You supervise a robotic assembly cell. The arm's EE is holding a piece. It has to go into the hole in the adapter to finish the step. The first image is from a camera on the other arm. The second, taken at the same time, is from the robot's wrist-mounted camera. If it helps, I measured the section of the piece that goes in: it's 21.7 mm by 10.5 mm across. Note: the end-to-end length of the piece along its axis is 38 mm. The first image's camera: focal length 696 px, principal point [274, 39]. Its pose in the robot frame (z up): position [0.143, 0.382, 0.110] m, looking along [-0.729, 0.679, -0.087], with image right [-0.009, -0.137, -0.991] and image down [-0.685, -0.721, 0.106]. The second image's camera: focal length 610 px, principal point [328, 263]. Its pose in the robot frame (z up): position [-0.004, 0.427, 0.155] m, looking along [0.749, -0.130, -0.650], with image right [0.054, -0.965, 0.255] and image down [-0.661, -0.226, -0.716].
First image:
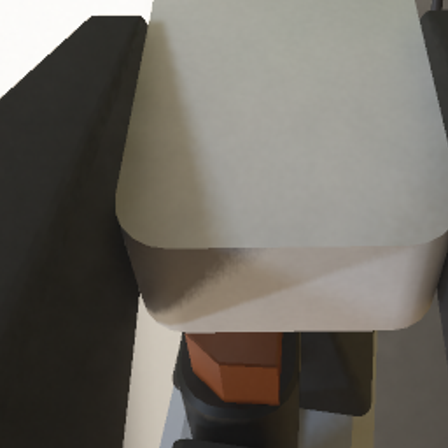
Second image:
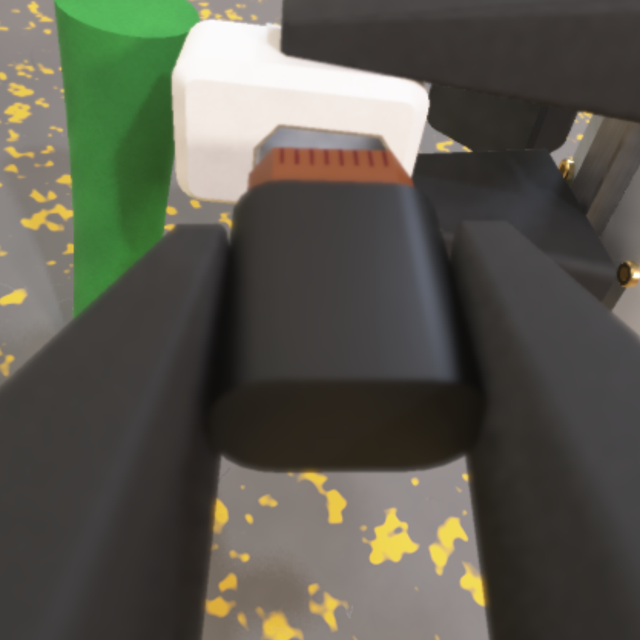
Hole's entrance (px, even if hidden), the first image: [298, 199]
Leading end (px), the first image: [238, 272]
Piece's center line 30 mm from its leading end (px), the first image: [249, 381]
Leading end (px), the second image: [330, 181]
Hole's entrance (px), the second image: [326, 162]
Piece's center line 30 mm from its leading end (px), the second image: [344, 357]
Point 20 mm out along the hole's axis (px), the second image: [326, 243]
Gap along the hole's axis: 15 mm
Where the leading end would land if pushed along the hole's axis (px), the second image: [329, 123]
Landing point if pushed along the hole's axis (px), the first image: [230, 196]

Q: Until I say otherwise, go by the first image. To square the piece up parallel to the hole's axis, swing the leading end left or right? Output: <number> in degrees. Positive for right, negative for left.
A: 0

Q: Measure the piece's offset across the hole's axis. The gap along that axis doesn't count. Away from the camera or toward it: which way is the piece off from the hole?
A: away

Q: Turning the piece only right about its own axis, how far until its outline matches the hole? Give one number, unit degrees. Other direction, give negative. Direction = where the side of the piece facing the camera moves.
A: 3

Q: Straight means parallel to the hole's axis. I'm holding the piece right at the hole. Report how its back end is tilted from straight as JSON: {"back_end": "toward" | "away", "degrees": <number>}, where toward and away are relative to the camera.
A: {"back_end": "toward", "degrees": 2}

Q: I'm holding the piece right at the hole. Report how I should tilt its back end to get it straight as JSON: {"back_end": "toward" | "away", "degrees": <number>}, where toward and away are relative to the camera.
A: {"back_end": "away", "degrees": 2}
